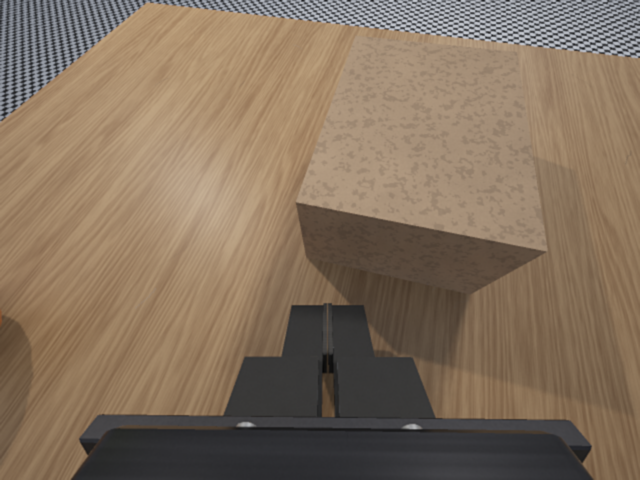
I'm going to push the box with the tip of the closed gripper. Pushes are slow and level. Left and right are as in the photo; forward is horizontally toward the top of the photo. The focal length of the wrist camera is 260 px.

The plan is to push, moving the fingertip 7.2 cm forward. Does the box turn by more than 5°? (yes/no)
yes

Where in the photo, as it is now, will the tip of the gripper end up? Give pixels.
(325, 179)

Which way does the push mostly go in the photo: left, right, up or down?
up

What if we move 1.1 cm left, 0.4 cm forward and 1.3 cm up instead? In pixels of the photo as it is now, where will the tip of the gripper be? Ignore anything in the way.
(298, 295)

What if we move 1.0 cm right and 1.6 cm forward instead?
(348, 275)

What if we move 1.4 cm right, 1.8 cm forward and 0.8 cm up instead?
(359, 265)

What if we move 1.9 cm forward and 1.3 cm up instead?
(326, 259)

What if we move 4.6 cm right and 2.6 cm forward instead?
(424, 254)
